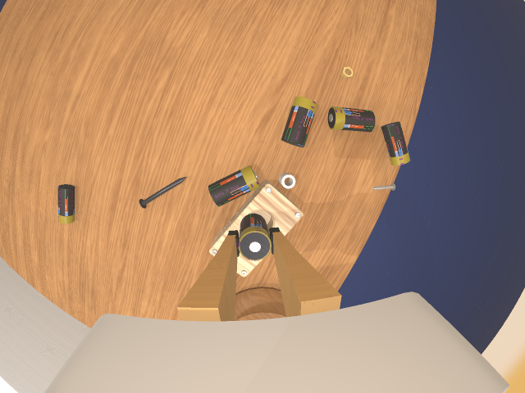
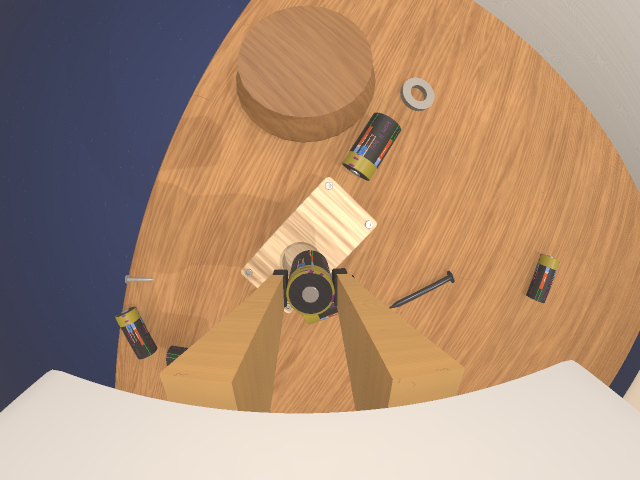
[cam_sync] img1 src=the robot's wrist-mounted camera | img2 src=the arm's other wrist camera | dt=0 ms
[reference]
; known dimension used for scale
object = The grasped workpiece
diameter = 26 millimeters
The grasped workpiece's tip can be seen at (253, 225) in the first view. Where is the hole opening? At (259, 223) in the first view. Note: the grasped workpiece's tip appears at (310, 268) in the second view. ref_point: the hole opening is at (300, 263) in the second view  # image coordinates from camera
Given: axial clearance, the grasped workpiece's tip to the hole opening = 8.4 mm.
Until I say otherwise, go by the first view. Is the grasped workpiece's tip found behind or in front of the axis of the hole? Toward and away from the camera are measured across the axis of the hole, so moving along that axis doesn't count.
In front
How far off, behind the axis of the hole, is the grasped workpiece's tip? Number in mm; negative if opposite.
-1.6
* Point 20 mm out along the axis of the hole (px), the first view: (260, 230)
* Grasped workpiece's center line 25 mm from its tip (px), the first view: (254, 234)
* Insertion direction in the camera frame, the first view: [-0.04, -0.21, 0.98]
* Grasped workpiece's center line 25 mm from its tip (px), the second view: (310, 279)
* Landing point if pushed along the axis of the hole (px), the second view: (309, 264)
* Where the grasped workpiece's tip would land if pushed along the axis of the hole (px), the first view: (253, 223)
